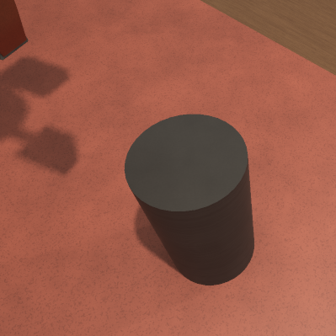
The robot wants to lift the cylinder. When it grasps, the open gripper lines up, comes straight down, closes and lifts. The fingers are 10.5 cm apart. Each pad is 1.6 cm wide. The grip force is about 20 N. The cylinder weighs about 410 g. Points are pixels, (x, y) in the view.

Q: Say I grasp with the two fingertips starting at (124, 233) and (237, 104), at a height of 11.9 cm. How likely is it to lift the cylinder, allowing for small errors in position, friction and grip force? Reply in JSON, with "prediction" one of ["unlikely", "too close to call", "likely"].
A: {"prediction": "too close to call"}
